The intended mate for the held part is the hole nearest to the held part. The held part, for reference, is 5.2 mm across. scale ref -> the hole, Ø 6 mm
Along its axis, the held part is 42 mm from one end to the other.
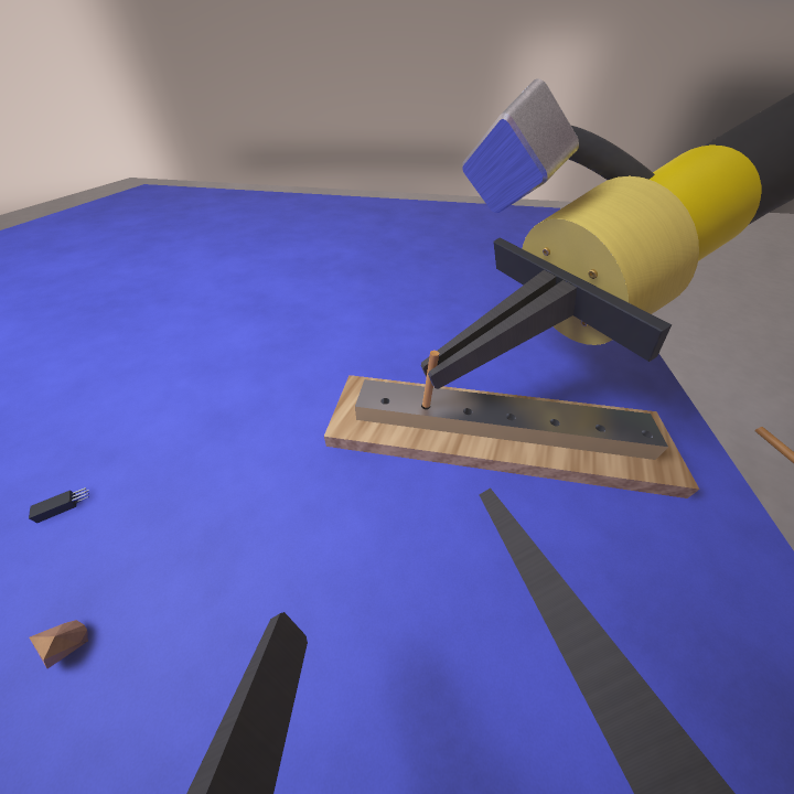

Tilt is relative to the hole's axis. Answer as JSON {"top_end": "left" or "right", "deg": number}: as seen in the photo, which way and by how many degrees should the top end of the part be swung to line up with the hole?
{"top_end": "left", "deg": 2.1}

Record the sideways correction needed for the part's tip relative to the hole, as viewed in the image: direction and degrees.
Right, 2.1°

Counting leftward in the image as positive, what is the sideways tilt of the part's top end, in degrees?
-2.1°
